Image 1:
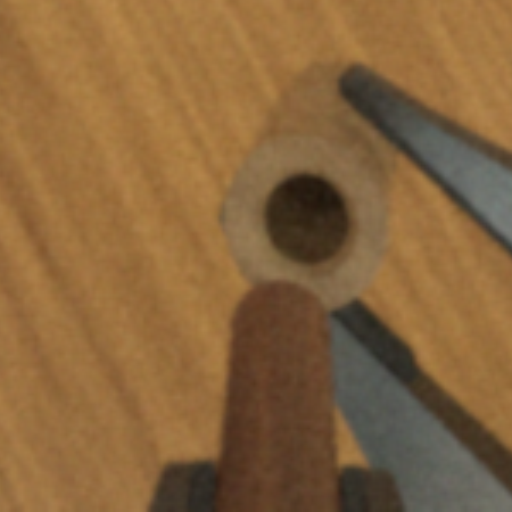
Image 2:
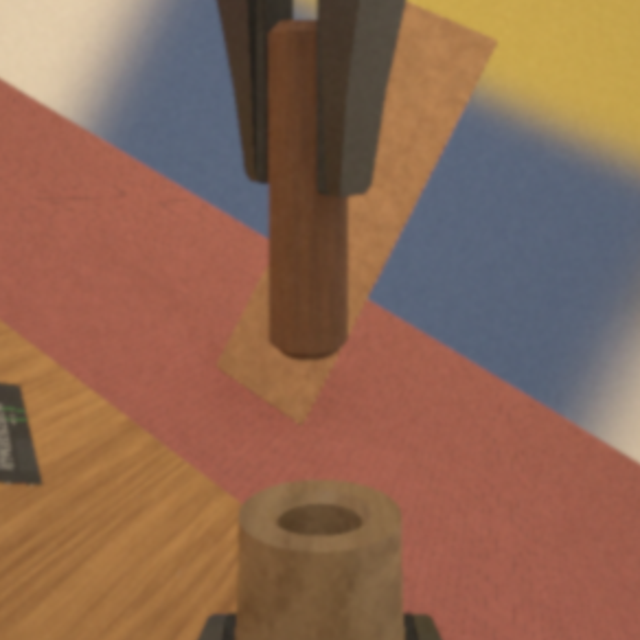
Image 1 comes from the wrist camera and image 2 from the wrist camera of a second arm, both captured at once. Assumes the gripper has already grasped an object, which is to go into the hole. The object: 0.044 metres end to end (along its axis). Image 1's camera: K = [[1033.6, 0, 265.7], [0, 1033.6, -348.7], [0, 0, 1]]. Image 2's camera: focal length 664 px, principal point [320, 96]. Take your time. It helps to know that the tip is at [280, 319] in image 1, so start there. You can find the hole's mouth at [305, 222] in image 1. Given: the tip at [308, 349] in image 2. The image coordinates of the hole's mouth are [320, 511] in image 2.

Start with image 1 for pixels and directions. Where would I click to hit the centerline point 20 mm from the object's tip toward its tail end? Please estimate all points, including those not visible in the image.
[278, 464]
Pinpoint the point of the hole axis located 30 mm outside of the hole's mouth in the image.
[266, 345]
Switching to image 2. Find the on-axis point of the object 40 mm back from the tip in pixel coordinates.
[308, 49]
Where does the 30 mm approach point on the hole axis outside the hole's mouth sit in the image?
[320, 273]
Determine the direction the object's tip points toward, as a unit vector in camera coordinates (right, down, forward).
[0.00, 1.00, 0.02]
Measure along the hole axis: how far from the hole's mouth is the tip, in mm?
20.3 mm
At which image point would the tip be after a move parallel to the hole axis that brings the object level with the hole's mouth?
[308, 516]
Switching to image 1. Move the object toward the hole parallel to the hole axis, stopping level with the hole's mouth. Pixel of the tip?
[304, 240]
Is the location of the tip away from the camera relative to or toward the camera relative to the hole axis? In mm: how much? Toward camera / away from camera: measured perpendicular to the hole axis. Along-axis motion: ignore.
Away, 2.0 mm
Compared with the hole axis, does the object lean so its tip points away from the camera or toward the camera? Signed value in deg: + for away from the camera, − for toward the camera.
-5
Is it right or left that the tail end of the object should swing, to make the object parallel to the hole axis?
Left
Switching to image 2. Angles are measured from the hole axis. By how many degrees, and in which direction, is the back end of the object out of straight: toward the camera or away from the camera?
11°, toward the camera
